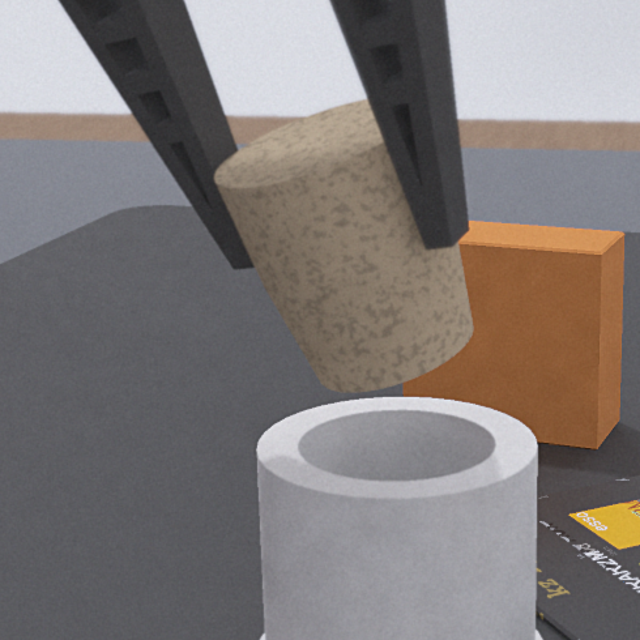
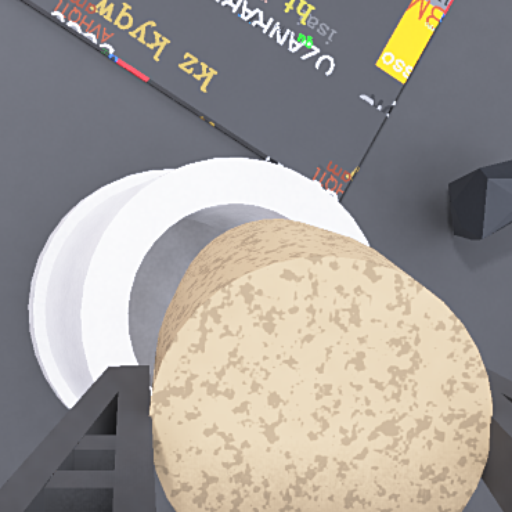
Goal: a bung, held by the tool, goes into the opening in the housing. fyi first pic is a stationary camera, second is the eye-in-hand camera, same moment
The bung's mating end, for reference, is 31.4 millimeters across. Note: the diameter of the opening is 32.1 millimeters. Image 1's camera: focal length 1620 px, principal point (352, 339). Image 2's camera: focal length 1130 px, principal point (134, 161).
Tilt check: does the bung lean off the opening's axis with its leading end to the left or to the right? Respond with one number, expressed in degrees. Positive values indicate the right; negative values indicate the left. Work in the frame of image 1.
18
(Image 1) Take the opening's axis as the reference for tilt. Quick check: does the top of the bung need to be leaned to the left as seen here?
No.
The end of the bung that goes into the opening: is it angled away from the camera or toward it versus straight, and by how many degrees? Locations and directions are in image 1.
Away from the camera, 6°
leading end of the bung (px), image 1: (395, 350)
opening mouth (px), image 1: (396, 443)
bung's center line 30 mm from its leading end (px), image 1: (332, 179)
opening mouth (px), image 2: (238, 315)
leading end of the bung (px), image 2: (274, 317)
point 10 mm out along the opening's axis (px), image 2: (260, 317)
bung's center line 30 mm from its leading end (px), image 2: (310, 399)
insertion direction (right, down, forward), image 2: [-0.21, 0.10, 0.97]
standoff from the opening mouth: 0.016 m
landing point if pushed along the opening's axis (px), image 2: (237, 314)
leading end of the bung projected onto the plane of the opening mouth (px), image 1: (397, 443)
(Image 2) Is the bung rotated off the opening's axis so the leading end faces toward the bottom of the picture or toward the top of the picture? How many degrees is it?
up, 16°
